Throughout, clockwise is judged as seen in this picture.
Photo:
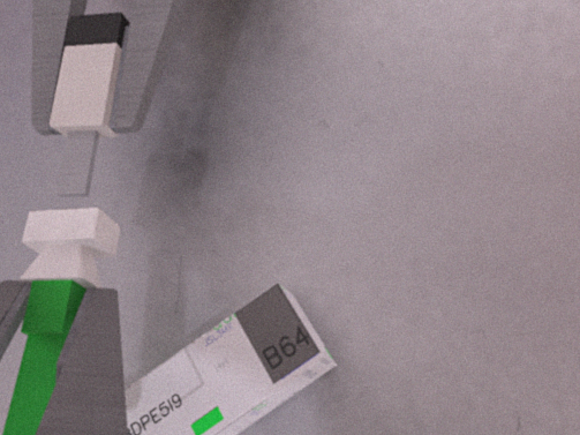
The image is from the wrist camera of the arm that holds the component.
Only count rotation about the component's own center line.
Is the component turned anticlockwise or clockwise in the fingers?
Anticlockwise
